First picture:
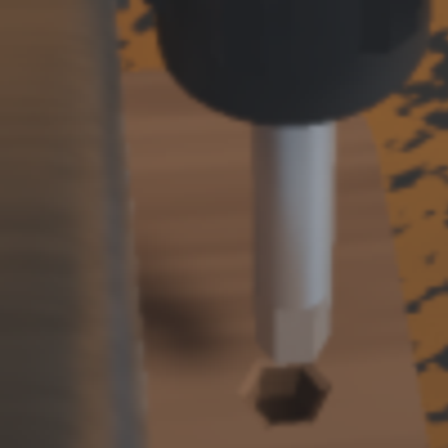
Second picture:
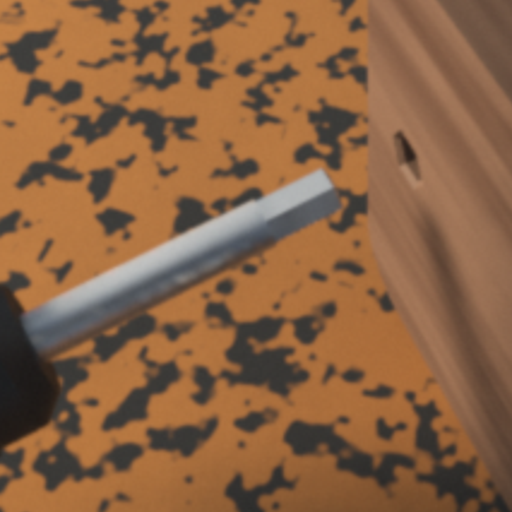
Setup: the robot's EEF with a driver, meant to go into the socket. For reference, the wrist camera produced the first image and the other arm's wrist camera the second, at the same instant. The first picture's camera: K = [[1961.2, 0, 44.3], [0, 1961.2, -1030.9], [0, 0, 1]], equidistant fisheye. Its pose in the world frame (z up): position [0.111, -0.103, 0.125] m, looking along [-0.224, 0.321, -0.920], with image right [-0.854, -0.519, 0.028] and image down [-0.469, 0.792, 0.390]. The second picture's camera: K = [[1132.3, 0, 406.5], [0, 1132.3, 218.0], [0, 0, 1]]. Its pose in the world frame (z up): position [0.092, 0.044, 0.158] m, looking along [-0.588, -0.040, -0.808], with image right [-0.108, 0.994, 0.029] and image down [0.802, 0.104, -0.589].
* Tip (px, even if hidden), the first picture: [292, 340]
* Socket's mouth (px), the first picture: [284, 390]
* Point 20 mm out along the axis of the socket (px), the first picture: [299, 297]
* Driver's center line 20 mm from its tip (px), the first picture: [293, 216]
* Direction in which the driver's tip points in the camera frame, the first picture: [0.08, 0.96, 0.28]
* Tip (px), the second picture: [332, 188]
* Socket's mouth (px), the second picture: [407, 160]
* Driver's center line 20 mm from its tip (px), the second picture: [194, 258]
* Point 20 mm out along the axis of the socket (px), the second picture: [268, 211]
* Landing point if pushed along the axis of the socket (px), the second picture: [407, 161]
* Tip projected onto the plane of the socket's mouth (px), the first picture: [284, 389]
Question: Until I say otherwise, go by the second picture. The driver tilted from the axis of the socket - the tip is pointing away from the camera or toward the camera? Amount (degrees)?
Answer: 3.9 deg toward
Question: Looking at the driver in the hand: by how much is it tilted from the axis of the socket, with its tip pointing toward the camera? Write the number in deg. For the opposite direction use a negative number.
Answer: 3.9
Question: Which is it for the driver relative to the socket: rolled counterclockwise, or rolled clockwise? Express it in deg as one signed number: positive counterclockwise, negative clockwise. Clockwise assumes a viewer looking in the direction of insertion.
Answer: -1.6
